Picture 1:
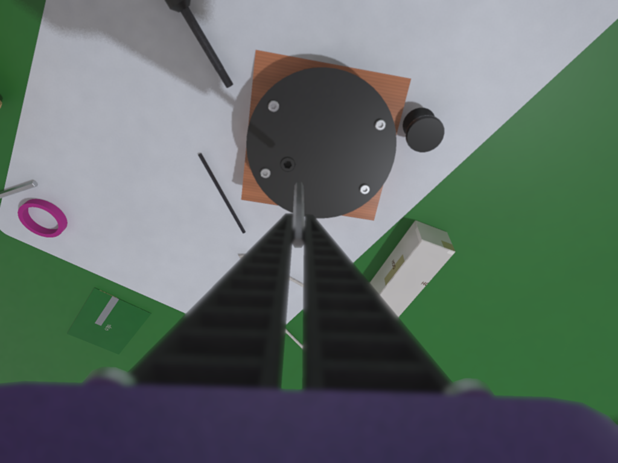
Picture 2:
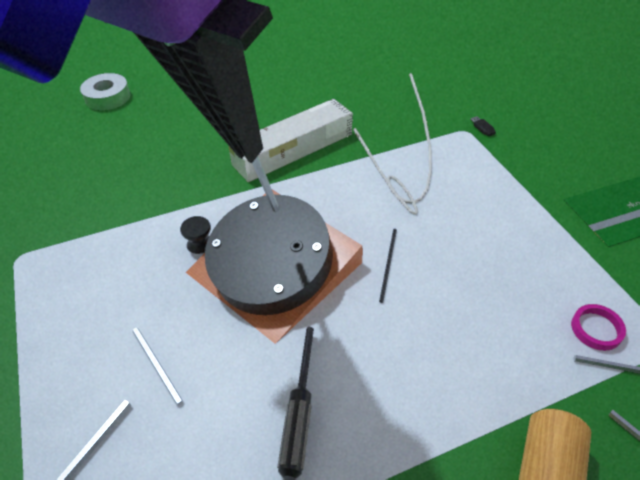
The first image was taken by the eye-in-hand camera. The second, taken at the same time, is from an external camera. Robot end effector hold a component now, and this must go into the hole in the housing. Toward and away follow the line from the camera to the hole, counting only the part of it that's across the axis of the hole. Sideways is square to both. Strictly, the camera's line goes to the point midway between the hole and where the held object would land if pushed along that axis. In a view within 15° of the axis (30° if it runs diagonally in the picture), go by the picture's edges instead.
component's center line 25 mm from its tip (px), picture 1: (298, 203)
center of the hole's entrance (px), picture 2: (296, 245)
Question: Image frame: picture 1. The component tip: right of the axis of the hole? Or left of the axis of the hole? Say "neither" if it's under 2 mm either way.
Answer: right
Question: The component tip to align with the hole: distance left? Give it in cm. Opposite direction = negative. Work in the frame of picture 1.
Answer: 0.7
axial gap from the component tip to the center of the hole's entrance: 3.5 cm
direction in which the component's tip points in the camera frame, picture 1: [-0.02, -0.42, 0.91]
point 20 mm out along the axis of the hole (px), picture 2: (290, 229)
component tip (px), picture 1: (299, 185)
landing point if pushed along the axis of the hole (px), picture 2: (288, 239)
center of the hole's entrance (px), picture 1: (287, 164)
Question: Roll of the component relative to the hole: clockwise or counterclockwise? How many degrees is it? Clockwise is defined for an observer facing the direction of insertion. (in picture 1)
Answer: Unclear from this view: somewhere between 3° clockwise and 28° counterclockwise. I'd look again from closer, or from another side.
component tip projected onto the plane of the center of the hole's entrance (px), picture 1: (300, 167)
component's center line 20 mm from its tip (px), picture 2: (267, 189)
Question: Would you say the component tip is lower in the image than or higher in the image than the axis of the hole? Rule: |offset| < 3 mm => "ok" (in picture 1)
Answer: ok
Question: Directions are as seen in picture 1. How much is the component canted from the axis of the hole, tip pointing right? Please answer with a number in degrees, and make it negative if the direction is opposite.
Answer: -1
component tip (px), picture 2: (276, 209)
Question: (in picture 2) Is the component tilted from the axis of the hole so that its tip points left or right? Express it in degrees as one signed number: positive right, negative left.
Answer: 0
